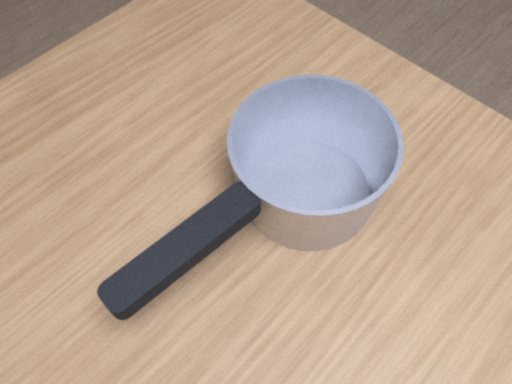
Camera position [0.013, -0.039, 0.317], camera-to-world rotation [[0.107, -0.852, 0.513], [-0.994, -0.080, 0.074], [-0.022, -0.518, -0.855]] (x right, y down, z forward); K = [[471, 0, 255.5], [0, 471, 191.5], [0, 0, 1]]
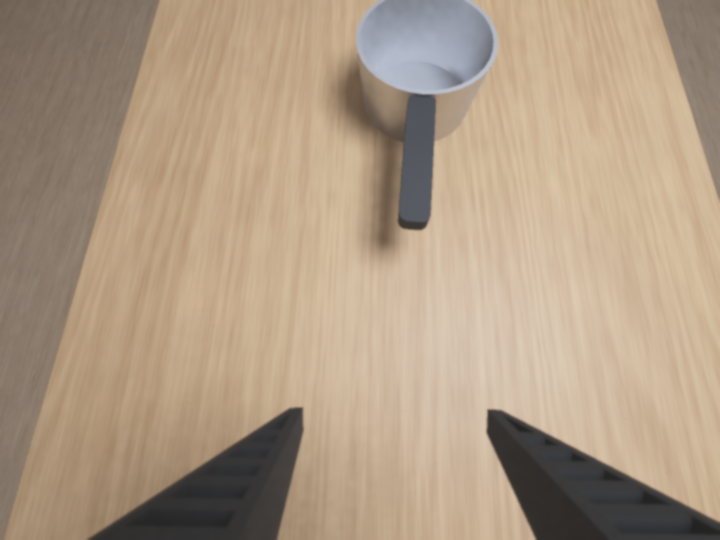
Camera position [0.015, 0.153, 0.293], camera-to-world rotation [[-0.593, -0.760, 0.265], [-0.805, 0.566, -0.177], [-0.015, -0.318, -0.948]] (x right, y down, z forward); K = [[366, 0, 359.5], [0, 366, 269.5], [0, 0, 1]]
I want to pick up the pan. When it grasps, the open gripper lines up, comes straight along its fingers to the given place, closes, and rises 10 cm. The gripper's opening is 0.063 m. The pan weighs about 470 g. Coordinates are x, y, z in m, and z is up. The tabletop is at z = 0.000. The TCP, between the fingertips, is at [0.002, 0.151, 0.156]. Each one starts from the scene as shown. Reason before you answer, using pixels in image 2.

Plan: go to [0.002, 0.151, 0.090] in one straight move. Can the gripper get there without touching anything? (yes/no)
Path of the gripper's tip: [394, 420] to [385, 411]
Height above the table: 0.156 m to 0.090 m
Nothing is in the way.
Answer: yes

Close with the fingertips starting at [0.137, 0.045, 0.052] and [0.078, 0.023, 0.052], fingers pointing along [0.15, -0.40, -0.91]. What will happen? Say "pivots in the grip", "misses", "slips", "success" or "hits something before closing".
Open fingertips: [384, 169] and [457, 209]
Their height above the table: 0.052 m
Way in: clear.
The fingers overlap it by 0.016 m from their tips.
Width at the pads: 0.033 m
Once gripped, the pads press on it about 20° from head-on.
Weight: about 470 g
Center of mass: [419, 83]
That's more twist than the pads can resist.
Answer: pivots in the grip
